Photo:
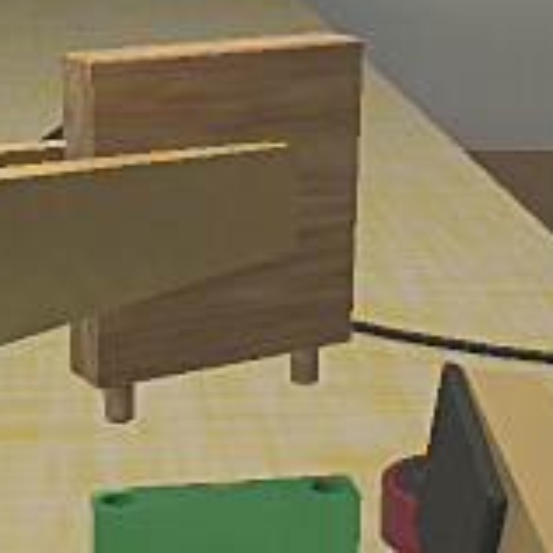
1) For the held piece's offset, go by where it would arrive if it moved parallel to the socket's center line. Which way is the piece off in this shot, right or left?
It's off to the left.
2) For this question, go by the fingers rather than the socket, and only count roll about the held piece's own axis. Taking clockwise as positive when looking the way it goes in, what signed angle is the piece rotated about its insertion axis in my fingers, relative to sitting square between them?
8°
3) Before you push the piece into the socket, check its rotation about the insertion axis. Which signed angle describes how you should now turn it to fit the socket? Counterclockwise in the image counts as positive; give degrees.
-21°
